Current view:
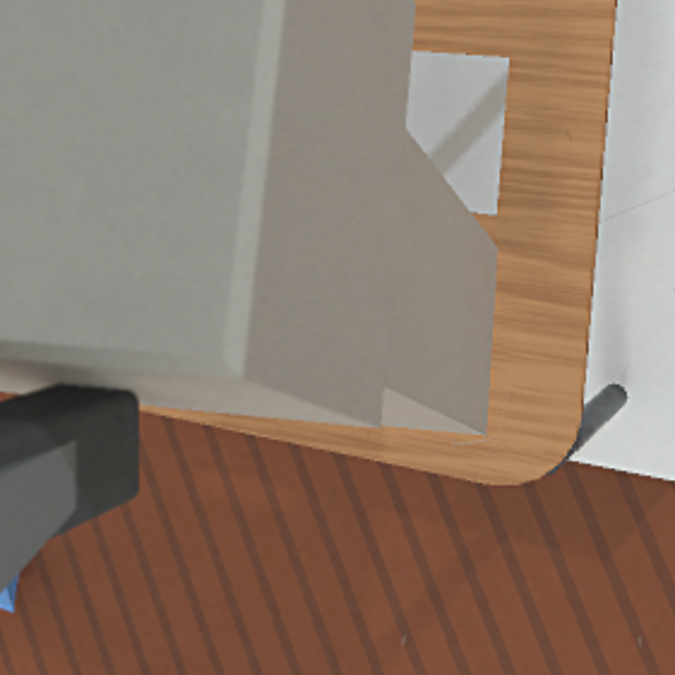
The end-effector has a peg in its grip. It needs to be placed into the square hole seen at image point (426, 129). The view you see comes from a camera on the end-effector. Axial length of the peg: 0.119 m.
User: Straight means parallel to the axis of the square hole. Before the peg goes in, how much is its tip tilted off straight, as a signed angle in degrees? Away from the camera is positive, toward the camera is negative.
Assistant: +11°
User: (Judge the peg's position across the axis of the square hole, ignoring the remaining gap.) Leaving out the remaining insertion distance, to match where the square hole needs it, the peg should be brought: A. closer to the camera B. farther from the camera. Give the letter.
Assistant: B
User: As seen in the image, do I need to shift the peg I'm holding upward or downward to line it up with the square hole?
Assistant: upward
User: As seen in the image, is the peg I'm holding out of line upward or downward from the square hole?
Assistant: downward
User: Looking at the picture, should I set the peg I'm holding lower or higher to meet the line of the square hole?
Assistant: higher
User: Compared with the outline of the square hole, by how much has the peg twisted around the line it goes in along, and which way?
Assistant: Anticlockwise, 5°.
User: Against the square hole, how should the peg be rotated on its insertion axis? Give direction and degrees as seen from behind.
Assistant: Clockwise 5°
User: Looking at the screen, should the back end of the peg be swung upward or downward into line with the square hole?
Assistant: downward
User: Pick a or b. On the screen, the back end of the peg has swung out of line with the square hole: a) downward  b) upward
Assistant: b
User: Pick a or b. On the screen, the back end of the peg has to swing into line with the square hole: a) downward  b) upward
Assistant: a
